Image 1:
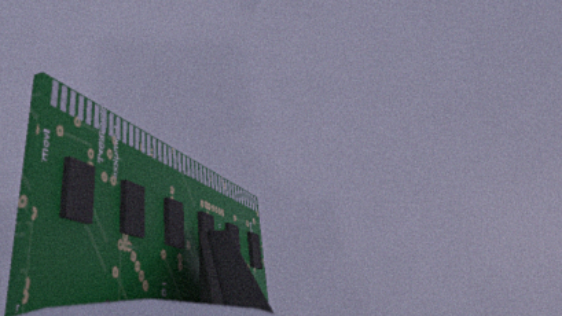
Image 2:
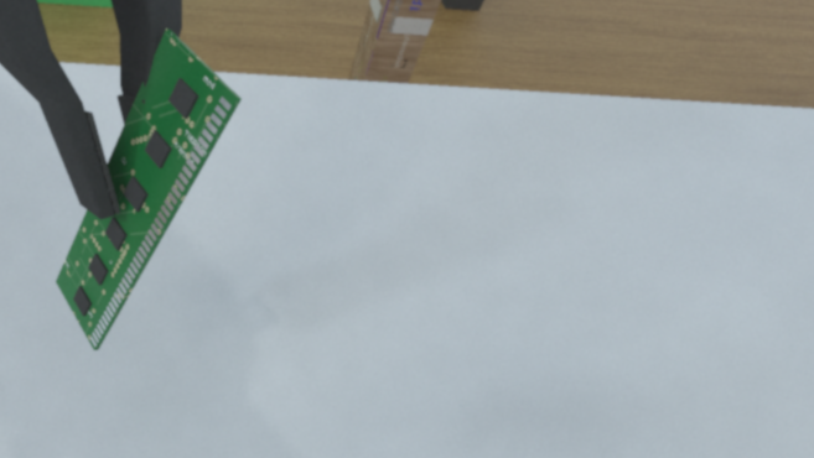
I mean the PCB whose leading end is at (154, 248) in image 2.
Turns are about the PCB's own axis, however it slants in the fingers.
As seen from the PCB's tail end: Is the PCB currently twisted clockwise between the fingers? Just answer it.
no
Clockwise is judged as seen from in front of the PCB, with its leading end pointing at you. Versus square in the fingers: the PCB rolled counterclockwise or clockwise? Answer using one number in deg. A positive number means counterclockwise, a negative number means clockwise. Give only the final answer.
-27
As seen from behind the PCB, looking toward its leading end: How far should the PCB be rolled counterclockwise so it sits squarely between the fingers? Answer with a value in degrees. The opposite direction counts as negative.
-27
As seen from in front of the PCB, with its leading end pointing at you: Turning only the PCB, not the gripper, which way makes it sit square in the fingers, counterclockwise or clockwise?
counterclockwise
